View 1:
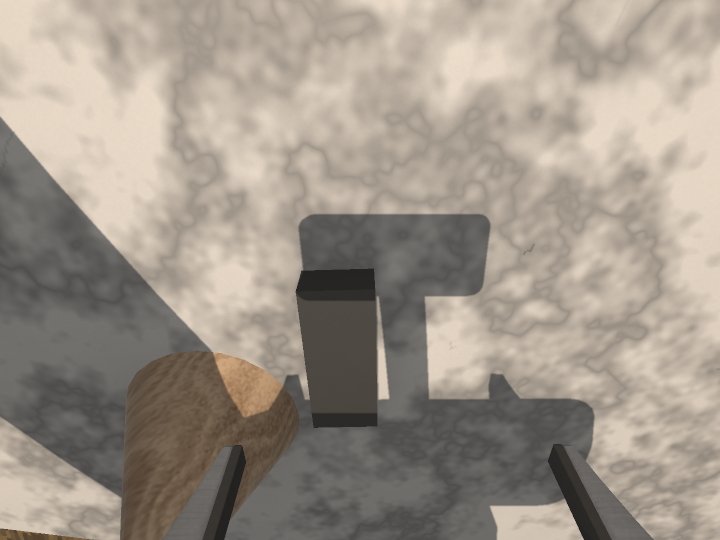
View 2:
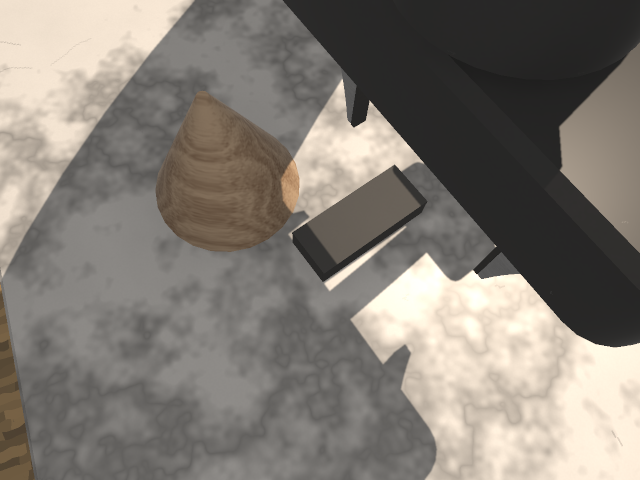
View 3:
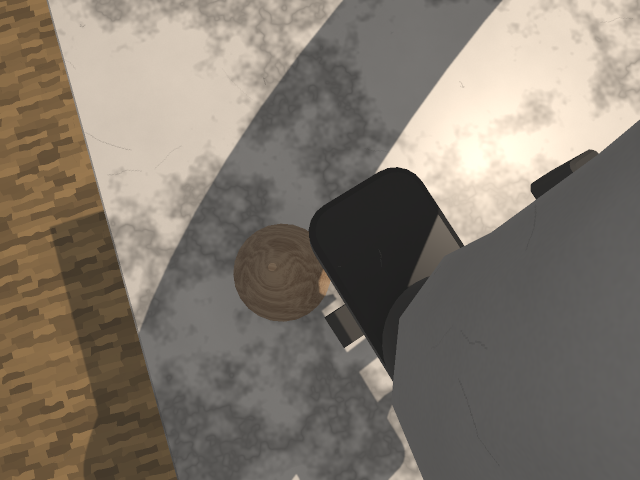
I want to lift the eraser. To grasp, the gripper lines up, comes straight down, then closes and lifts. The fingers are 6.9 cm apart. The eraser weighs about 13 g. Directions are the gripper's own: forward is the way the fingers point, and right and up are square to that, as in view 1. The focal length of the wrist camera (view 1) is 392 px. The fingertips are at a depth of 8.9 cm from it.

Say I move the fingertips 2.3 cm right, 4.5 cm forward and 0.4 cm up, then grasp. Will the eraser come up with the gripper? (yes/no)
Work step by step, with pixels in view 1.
Open fingertips: [350, 319] and [564, 318]
Their height above the table: 0.5 cm
Way in: a finger hits the eraser at [344, 326].
Answer: no

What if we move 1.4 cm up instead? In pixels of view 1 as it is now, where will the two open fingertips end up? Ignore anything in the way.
[234, 408] and [564, 407]

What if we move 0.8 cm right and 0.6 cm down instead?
[283, 468] and [578, 467]

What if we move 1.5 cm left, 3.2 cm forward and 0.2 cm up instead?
[221, 351] and [453, 349]
